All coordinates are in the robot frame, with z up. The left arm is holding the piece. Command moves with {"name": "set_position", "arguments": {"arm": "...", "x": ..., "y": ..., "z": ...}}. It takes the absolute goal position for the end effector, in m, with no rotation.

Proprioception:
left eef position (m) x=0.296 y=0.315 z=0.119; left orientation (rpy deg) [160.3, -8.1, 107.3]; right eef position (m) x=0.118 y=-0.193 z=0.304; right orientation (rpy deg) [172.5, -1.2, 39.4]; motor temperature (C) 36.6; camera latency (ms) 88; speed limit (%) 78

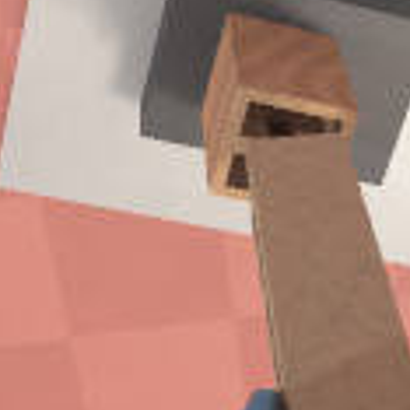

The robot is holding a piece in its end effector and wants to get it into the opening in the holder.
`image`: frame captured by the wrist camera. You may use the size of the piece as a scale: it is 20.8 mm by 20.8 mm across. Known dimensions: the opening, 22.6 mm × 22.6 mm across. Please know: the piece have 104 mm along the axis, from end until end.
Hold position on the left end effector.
{"name": "set_position", "arguments": {"arm": "left", "x": 0.296, "y": 0.315, "z": 0.119}}
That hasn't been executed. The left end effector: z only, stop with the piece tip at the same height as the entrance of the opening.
{"name": "set_position", "arguments": {"arm": "left", "x": 0.296, "y": 0.315, "z": 0.100}}
